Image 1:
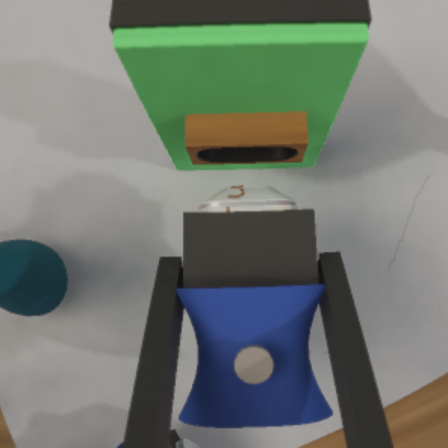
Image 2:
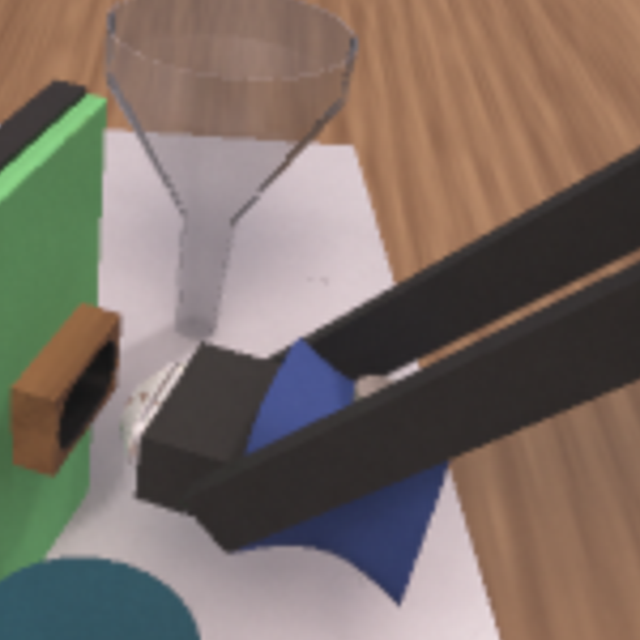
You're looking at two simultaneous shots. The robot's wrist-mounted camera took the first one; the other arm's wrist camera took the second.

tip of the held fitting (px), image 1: (248, 187)
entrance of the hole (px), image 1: (247, 155)
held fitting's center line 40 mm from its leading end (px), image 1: (253, 368)
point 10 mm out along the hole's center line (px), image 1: (248, 198)
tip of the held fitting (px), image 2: (132, 406)
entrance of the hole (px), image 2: (88, 394)
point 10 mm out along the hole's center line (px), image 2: (145, 410)
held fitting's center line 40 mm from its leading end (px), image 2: (374, 478)
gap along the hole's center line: 7.7 mm
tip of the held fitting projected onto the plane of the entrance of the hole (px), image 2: (88, 394)
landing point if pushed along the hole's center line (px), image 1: (247, 155)

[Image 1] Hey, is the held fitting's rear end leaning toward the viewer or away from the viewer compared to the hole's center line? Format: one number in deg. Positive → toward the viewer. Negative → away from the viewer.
0.0
